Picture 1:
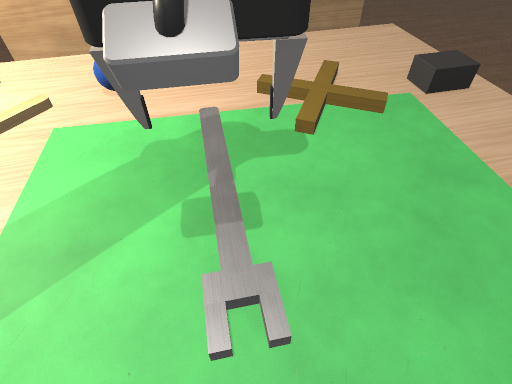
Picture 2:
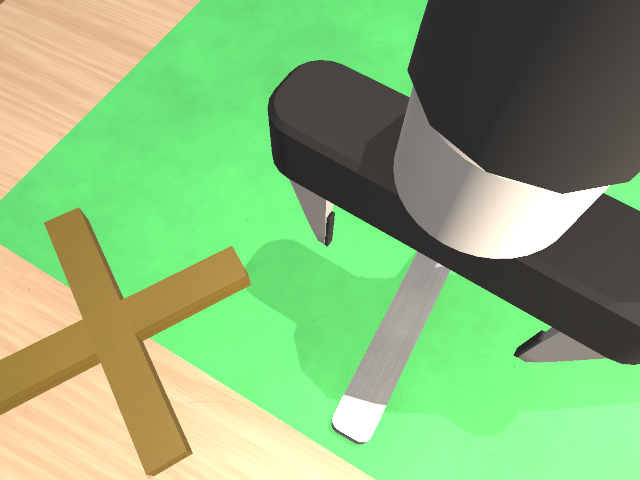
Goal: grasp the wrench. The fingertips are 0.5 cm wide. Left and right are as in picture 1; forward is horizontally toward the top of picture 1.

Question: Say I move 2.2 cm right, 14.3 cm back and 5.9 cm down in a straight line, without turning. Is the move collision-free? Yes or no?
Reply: No
